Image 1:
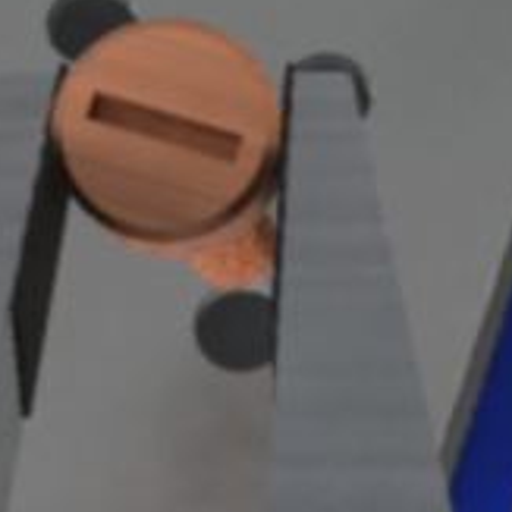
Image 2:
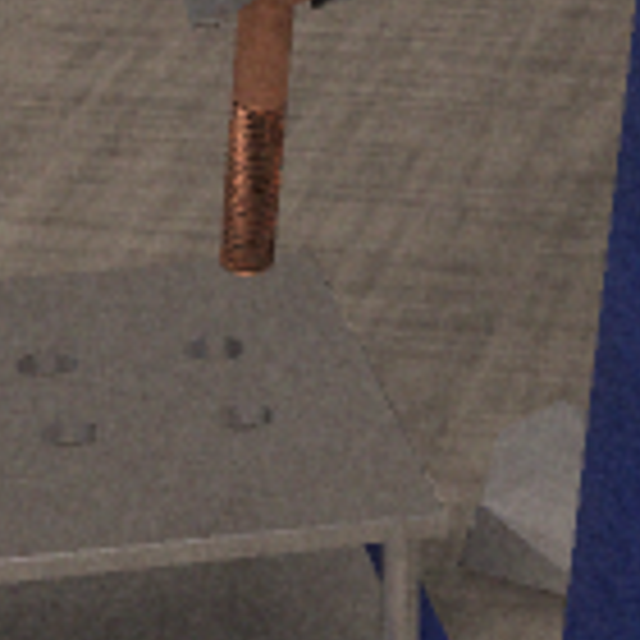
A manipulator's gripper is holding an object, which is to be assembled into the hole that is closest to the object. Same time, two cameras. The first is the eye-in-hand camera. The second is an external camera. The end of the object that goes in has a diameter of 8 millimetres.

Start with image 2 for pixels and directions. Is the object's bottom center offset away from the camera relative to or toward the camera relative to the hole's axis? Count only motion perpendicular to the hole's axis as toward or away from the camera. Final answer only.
Away
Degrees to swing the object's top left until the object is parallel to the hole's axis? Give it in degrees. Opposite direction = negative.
4
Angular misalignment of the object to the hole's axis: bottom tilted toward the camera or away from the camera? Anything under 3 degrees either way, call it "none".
Away
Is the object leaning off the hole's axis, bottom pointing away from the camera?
Yes
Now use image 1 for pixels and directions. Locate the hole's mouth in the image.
(241, 325)
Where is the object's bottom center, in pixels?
(232, 243)
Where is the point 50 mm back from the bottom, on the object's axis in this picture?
(168, 133)
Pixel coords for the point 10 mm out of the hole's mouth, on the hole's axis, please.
(234, 294)
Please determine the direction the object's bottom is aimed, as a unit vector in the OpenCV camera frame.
[0.03, 0.23, 0.97]
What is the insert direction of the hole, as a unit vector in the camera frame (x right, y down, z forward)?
[0.01, 0.40, 0.92]
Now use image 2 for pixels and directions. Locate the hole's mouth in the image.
(244, 416)
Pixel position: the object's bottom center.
(246, 262)
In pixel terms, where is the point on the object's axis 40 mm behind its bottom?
(266, 11)
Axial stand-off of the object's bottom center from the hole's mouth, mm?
23.1 mm
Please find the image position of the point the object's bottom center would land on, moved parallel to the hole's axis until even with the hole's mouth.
(246, 414)
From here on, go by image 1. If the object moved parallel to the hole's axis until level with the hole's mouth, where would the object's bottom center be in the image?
(248, 321)
